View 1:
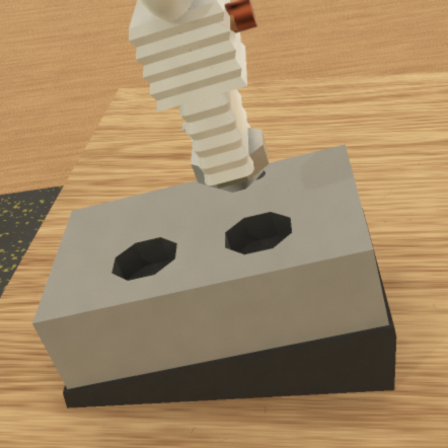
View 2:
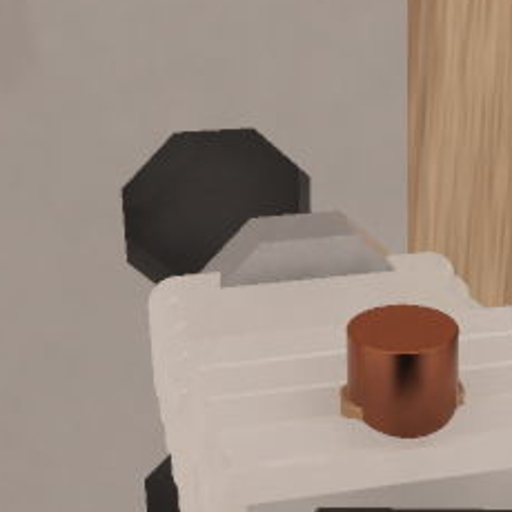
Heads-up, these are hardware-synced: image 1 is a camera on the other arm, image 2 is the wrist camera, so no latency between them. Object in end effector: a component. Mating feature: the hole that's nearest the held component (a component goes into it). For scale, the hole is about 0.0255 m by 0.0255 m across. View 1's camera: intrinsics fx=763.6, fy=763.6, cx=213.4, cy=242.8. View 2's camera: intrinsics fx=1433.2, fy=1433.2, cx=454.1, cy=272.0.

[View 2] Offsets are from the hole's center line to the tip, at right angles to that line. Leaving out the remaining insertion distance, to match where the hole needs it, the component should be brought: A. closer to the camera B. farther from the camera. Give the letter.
A

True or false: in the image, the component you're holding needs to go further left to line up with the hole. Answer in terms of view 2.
True

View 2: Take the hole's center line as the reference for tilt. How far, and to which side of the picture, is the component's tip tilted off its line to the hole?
2° to the left

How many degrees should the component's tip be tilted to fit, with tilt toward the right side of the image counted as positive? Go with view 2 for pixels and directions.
2°

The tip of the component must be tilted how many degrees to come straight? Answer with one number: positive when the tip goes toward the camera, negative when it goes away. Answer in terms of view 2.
-2°
